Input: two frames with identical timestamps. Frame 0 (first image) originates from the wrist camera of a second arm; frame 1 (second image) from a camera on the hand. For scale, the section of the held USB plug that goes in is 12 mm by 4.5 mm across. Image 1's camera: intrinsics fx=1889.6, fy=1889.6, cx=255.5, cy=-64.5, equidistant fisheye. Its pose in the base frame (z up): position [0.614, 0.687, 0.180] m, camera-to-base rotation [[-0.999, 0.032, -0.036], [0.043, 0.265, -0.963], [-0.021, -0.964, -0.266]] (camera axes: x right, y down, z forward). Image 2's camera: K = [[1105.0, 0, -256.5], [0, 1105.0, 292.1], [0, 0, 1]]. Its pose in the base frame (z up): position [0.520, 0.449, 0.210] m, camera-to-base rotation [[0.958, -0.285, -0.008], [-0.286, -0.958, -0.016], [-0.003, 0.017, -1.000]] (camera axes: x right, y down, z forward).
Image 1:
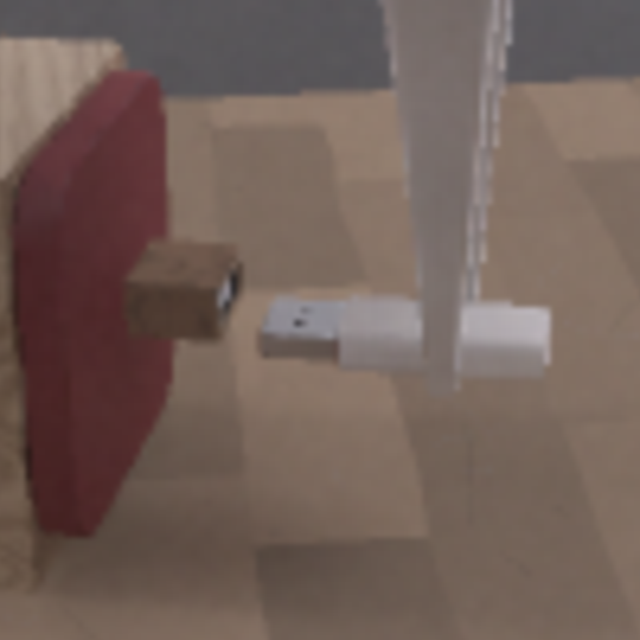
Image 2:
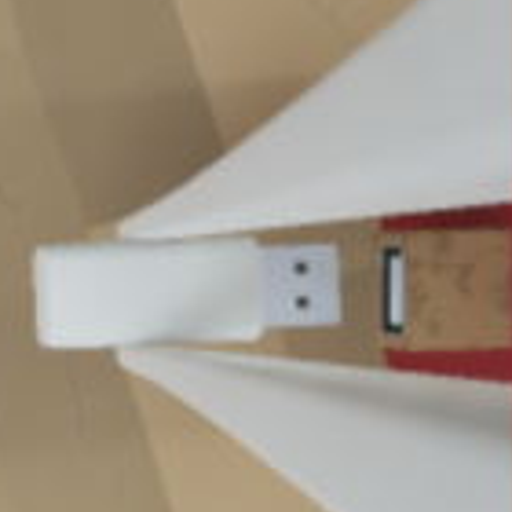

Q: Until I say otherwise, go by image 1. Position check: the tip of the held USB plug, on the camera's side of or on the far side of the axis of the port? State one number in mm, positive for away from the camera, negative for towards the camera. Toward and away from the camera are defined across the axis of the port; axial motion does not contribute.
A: +1
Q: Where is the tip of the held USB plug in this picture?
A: (267, 326)
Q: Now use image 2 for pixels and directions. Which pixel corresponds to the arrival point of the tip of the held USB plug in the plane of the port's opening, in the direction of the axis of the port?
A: (373, 282)
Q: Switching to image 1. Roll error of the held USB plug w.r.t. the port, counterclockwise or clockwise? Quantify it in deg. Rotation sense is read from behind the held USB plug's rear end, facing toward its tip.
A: 1° counterclockwise
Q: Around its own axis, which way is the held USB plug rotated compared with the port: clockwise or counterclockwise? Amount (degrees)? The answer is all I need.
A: 1° counterclockwise
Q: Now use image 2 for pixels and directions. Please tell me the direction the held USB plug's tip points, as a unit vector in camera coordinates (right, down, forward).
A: [1.00, -0.05, -0.01]
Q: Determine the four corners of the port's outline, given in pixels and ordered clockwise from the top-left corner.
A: (381, 247), (401, 247), (403, 334), (382, 332)
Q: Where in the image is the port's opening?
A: (391, 290)
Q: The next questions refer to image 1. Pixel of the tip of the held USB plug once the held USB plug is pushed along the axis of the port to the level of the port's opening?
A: (228, 323)
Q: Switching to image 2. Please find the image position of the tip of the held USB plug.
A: (332, 283)
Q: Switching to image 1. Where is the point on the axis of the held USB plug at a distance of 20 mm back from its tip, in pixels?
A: (393, 335)
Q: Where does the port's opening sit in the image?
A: (229, 293)
